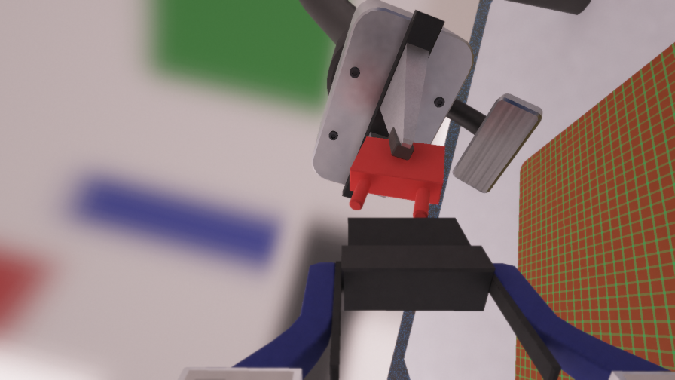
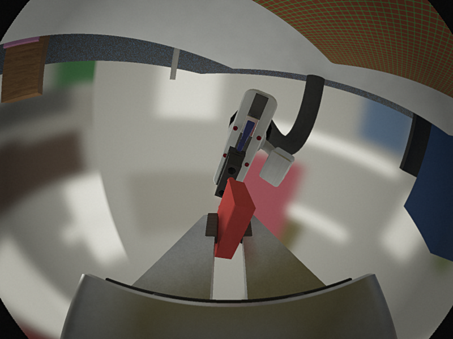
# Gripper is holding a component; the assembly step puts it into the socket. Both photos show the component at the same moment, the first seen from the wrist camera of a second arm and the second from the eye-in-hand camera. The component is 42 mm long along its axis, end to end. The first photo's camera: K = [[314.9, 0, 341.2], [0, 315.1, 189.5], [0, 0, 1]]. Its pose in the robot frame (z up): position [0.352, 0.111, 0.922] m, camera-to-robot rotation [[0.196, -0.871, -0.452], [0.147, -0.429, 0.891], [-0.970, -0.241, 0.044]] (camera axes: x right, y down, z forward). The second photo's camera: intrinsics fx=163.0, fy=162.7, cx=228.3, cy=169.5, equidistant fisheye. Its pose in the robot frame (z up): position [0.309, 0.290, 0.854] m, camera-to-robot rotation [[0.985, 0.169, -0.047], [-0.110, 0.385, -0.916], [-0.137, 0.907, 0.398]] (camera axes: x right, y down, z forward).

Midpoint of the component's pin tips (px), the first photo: [386, 211]
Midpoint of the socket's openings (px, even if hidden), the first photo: [399, 231]
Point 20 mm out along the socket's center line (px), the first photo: [391, 198]
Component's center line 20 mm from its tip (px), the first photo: [396, 178]
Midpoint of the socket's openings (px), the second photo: [226, 182]
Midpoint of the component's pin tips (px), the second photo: [226, 193]
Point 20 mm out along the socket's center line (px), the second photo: [222, 201]
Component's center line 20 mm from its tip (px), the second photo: [228, 210]
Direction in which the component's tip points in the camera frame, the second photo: [-0.09, -0.31, 0.95]
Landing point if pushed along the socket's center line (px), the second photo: [227, 186]
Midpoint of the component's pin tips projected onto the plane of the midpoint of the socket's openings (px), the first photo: [390, 226]
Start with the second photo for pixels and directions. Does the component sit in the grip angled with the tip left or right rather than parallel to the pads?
Left
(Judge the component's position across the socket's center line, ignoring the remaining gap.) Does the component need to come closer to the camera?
Yes.
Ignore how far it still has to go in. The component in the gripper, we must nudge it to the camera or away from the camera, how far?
To the camera, 3.1 mm.
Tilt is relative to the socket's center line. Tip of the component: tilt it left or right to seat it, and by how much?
Right by 10°
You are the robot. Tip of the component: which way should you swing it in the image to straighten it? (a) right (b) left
a
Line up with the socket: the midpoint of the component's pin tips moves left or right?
Left
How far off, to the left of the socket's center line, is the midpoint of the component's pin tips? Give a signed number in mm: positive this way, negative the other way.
-1.2
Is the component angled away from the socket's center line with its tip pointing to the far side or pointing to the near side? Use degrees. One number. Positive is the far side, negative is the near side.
14
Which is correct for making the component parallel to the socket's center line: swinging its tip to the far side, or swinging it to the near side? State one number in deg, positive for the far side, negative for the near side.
-14
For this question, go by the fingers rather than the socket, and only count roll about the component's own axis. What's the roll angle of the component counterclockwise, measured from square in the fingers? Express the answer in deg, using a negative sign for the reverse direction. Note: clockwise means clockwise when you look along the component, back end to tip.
-18
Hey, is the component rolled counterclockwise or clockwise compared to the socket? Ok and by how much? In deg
1 degree counterclockwise
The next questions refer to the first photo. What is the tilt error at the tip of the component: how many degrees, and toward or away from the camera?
3° away from the camera
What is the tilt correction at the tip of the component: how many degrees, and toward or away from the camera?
3° toward the camera
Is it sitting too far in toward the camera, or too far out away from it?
Too far in toward the camera
